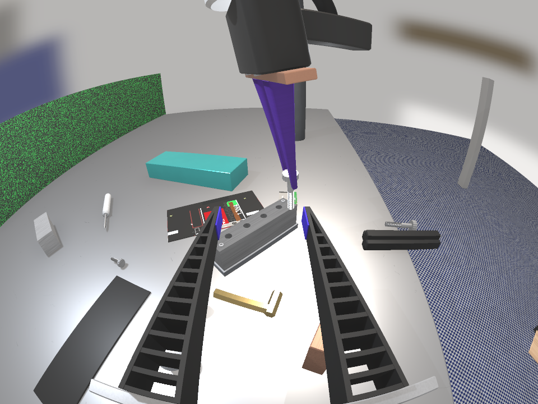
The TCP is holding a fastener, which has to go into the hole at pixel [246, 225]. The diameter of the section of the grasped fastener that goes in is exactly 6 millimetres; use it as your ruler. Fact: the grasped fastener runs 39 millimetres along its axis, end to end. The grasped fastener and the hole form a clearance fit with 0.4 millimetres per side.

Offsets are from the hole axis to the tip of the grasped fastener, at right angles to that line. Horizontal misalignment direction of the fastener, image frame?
right
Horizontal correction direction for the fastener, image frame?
left
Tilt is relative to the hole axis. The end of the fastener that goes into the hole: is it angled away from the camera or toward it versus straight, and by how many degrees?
Away from the camera, 5°
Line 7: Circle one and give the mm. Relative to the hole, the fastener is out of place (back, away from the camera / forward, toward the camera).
Back, away from the camera, 15 mm
